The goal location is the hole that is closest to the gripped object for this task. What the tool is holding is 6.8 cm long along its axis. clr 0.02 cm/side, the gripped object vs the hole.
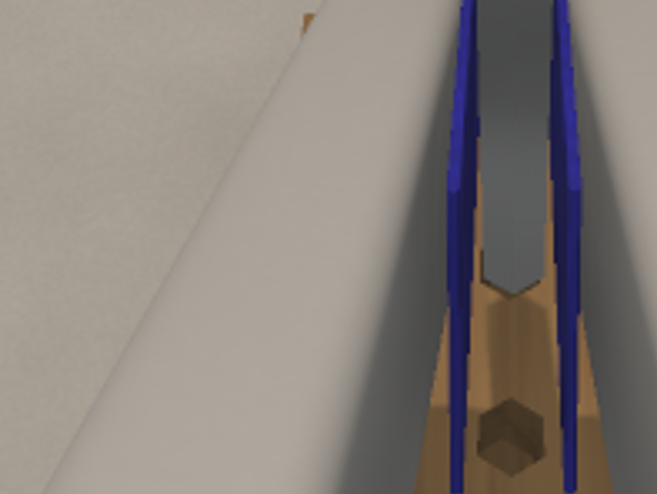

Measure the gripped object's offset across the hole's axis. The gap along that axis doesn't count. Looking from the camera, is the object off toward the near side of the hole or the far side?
Near side
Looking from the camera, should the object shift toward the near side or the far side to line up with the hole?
Far side
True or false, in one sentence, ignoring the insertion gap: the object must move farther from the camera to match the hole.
True, it must move farther from the camera.
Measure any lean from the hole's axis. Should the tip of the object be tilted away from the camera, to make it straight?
No
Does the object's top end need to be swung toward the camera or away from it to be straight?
The top end needs to be swung away from the camera.
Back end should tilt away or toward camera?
away
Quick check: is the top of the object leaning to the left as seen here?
Yes.
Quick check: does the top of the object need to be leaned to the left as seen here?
No.
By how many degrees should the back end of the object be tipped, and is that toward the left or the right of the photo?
5.4°, toward the right.
